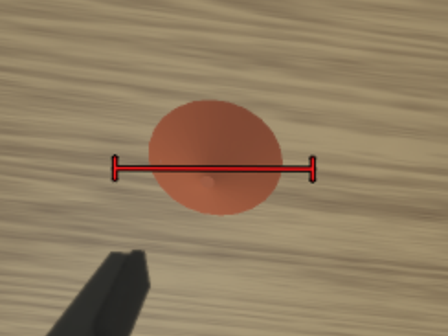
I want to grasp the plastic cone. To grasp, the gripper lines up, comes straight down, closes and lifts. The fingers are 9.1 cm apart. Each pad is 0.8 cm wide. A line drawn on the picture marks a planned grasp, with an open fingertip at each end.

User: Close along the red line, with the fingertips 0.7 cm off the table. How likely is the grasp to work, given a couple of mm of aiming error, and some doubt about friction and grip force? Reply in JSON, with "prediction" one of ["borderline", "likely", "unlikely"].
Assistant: {"prediction": "unlikely"}
